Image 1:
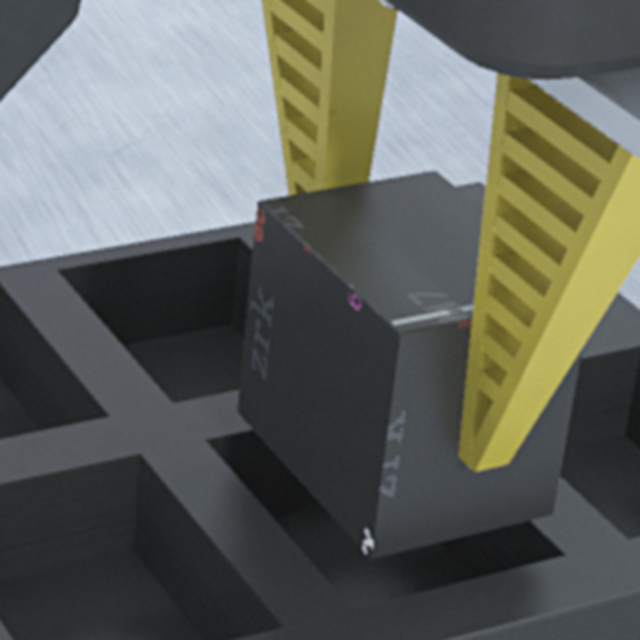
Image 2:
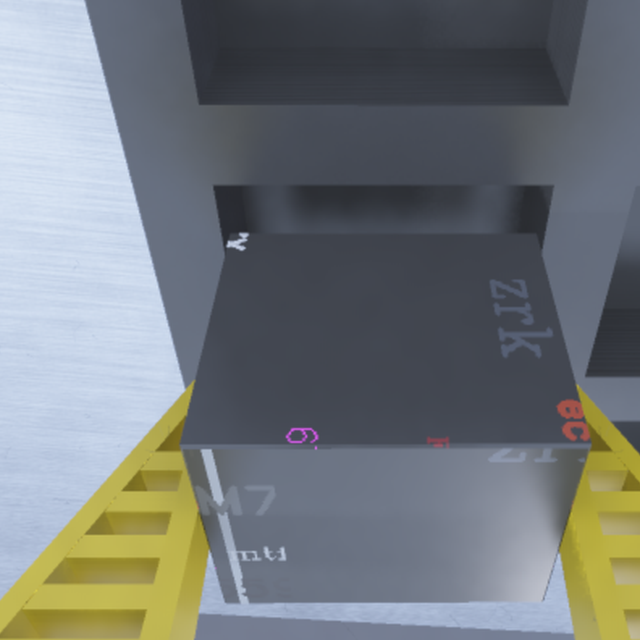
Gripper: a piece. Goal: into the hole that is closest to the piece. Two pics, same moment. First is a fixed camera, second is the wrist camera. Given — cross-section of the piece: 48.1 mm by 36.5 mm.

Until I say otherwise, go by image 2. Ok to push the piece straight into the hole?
Yes. It's lined up and straight, so slide it straight in.
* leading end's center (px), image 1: (390, 463)
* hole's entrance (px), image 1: (380, 495)
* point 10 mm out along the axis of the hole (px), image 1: (386, 448)
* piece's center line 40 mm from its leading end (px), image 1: (416, 266)
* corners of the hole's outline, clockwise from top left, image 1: (204, 439), (403, 396), (566, 555), (353, 609)
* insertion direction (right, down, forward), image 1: [-0.06, 0.87, 0.48]
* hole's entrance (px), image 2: (383, 291)
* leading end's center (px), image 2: (383, 321)
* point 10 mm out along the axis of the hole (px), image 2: (383, 328)
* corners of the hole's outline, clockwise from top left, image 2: (212, 184), (554, 185), (519, 377), (246, 377)
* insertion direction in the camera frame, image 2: [-0.01, -0.71, 0.71]
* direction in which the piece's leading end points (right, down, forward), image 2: [-0.01, -0.71, 0.71]
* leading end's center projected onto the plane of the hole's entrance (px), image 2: (383, 297)
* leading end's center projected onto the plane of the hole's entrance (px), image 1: (386, 494)
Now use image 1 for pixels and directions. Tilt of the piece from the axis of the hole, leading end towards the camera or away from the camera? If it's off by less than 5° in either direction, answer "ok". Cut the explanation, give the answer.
ok
